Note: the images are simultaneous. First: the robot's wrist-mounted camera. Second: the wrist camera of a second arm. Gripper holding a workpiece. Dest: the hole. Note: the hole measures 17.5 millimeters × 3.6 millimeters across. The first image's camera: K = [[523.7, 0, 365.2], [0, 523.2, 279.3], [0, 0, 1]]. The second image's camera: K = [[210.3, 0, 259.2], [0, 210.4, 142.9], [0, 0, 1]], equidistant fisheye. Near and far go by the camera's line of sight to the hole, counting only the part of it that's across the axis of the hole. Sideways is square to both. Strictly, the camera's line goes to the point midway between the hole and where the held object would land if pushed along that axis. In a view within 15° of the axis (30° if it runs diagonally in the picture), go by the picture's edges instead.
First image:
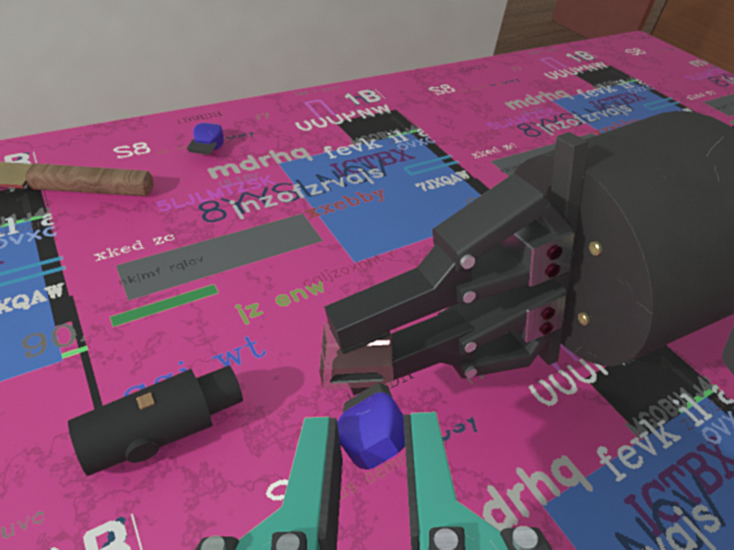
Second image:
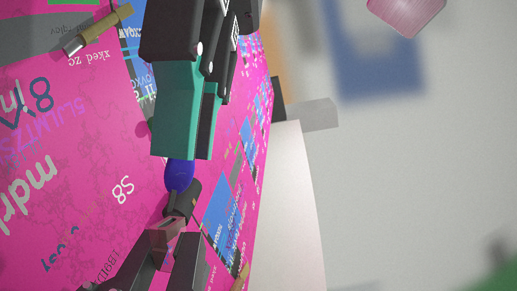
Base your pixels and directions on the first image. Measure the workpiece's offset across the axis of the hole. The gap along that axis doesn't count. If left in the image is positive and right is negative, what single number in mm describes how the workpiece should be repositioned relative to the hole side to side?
+2 mm

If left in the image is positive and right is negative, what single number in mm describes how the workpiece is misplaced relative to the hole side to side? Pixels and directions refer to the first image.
-2 mm

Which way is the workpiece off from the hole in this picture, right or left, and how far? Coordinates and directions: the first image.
Right, 2 mm

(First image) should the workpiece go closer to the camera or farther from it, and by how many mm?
farther from the camera, 4 mm

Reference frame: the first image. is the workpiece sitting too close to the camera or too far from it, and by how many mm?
too close to the camera, 4 mm

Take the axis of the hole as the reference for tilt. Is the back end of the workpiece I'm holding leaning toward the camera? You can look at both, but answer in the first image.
Yes.

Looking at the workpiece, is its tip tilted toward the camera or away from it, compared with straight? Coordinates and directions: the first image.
away

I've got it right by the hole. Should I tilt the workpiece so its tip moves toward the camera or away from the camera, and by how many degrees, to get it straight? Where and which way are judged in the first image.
Tip toward the camera, 24°

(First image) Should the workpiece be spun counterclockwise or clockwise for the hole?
Clockwise

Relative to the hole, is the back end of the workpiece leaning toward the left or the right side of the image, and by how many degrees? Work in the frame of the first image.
Toward the right side, 7 degrees

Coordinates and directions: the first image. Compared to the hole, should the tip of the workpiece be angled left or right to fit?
Right.
